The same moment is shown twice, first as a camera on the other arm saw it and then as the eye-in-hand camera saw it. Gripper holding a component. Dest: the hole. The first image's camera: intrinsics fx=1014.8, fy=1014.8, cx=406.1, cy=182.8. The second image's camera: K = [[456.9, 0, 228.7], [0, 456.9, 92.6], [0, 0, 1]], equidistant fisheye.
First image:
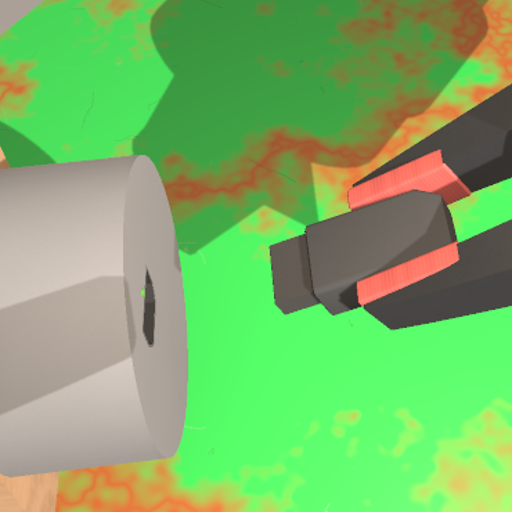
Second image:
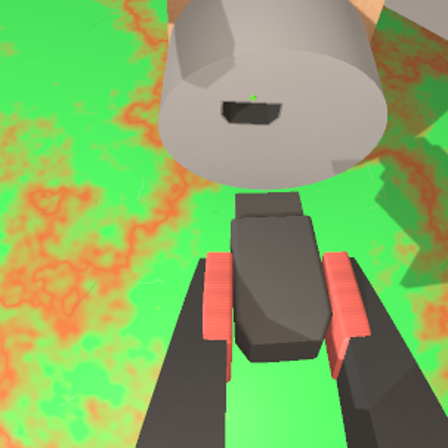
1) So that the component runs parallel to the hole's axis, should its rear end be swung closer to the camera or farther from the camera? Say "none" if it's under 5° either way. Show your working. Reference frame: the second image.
If it were straight, the component would be seen about 63° from end-on
It's seen about 46° from end-on
Its rear end leans 63 - 46 = 17° closer to the camera, so its leading end points farther from the camera
Answer: Farther
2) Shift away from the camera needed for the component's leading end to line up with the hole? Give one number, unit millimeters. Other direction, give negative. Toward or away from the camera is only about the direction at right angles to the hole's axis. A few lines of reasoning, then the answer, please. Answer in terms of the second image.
The second image: leading end at [266, 204], hole at [250, 113]
The first image: leading end at [279, 283], hole at [149, 310]
Let g be the gap along the axis, d the offset away from the second image's camera, and s the offset to the right in the second image
s ≈ 3.9 mm
In the second image it looks 26.8 mm out along the axis: 0.78 g + 0.62 d - 0.01 s = 26.8
In the first image it looks 33.6 mm out along the axis: 0.98 g + 0.18 d + 0.09 s = 33.6
Solving: g = 33.8 mm, d = 0.8 mm
Answer: -0.8
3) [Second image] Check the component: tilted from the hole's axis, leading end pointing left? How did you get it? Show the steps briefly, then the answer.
Leading end at [266, 204]
30 mm back along its center line: [277, 289]
If it were straight, that would be at [269, 303]
The difference has a component of 7.8 px right
At about 3.94 px/mm, that's 7.8 / 3.94 = 2.0 mm
Its rear end leans asin(2.0 / 30) = 4° that way, so its leading end points left
Answer: Yes
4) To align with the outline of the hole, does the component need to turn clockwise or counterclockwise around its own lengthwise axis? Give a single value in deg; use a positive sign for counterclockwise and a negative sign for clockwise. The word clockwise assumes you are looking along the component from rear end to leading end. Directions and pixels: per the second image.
-3
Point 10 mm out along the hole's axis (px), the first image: [188, 306]
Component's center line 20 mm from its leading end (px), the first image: [350, 260]
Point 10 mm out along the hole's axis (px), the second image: [251, 138]
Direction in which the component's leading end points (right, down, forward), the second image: [-0.04, -0.52, 0.85]
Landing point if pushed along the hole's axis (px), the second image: [262, 114]
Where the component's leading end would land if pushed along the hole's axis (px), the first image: [150, 298]
